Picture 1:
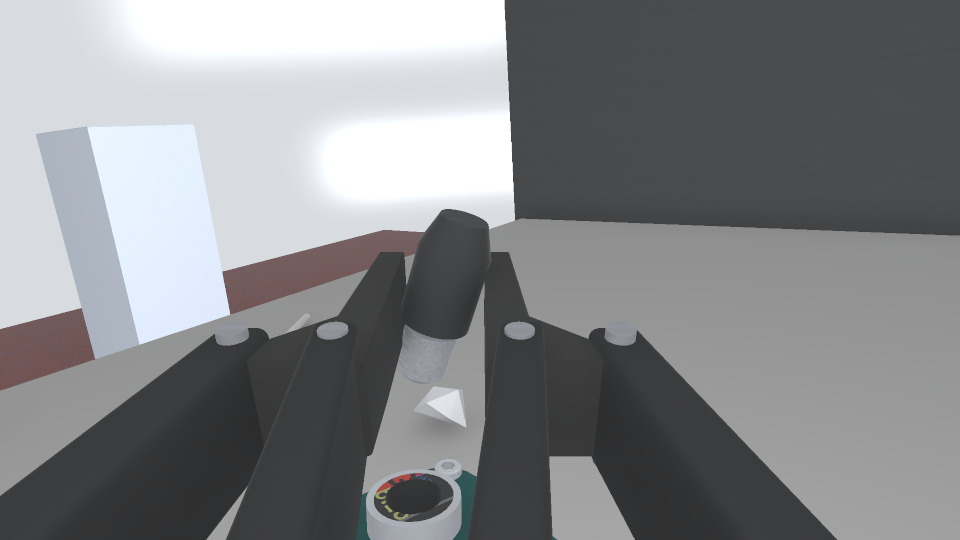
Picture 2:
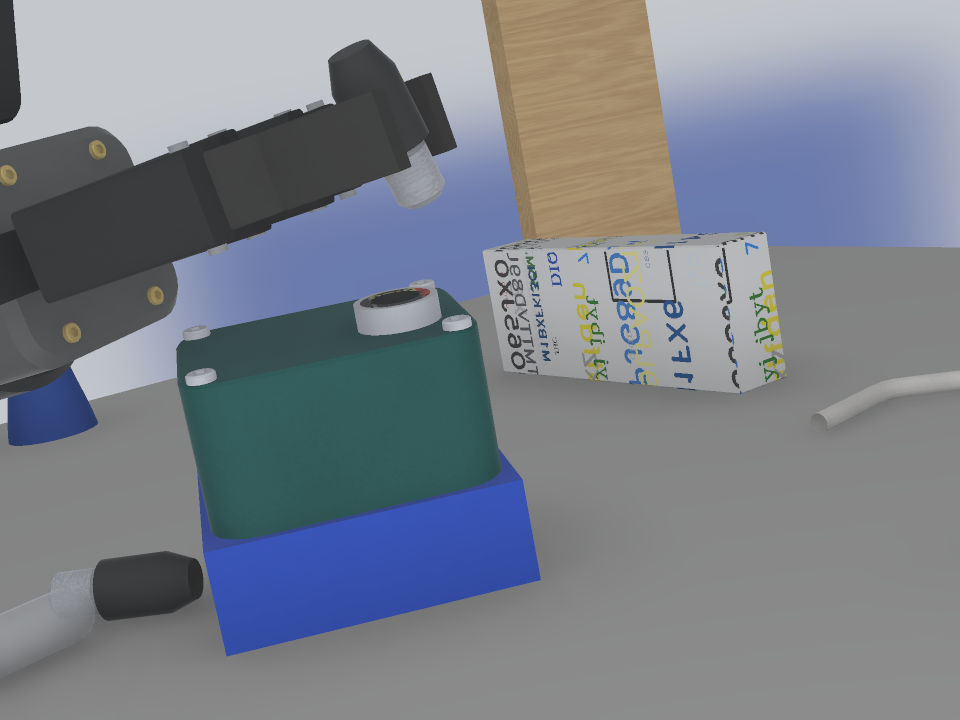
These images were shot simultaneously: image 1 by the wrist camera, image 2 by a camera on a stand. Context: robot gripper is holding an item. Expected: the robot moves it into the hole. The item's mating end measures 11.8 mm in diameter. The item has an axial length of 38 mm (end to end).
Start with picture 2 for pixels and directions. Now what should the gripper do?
Swing the item's tail end 16.6° right and 10.2° away from the camera, pivoting on its tip. Shift the item 11 mm left and 6 mm away from the camera. Then slide it straight in.
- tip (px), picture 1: (418, 373)
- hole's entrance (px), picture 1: (414, 495)
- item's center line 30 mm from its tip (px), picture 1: (454, 253)
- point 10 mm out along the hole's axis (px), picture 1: (412, 453)
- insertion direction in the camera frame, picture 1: [0.00, 0.98, 0.20]
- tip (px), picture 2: (424, 199)
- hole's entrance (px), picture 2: (395, 297)
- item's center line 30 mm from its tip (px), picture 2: (365, 82)
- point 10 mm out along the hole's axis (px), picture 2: (387, 256)
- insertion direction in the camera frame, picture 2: [0.16, 0.95, 0.26]
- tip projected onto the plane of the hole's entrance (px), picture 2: (441, 295)
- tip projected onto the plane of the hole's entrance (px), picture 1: (420, 463)
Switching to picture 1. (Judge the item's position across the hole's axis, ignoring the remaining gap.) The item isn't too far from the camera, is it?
Yes, it is.
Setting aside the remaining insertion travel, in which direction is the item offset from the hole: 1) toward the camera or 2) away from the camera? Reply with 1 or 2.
2
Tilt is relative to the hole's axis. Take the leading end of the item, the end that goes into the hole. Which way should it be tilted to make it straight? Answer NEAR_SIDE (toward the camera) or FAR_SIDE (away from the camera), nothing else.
NEAR_SIDE
